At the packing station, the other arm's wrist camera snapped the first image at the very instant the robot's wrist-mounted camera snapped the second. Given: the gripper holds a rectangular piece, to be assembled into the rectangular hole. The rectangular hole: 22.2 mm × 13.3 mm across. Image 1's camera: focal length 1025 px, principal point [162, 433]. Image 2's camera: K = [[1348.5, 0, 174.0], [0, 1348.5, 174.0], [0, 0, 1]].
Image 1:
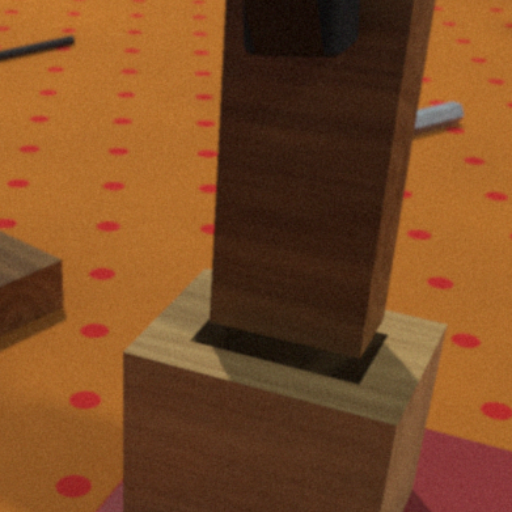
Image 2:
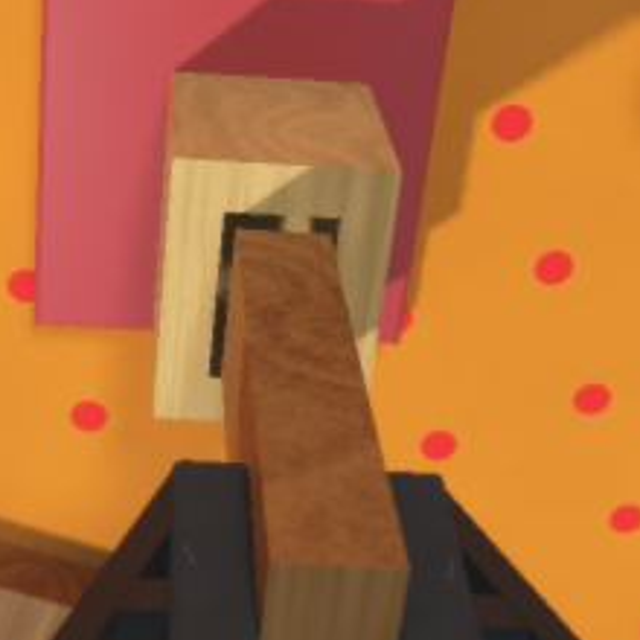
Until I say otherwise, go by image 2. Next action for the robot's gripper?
It's lined up and straight, so guide it straight in.

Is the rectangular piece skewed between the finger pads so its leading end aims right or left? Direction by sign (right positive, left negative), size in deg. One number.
0
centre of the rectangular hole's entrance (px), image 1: [289, 337]
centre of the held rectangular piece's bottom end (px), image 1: [296, 320]
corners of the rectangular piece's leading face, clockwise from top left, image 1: [240, 286], [383, 319], [359, 358], [209, 321]
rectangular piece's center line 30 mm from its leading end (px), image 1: [322, 79]
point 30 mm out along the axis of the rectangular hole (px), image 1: [315, 103]
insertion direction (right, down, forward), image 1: [-0.02, 0.81, 0.58]
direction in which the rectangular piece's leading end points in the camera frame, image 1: [-0.02, 0.81, 0.58]
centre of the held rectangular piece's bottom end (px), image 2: [274, 306]
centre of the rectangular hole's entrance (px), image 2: [272, 300]
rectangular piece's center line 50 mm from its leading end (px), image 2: [318, 619]
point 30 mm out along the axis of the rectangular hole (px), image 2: [294, 455]
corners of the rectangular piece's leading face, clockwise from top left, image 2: [235, 228], [329, 234], [310, 380], [221, 375]
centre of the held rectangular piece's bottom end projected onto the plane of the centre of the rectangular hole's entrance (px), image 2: [272, 295]
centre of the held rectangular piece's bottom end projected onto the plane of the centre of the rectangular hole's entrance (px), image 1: [294, 338]

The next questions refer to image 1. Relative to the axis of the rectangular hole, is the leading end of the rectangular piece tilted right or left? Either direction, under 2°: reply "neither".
neither
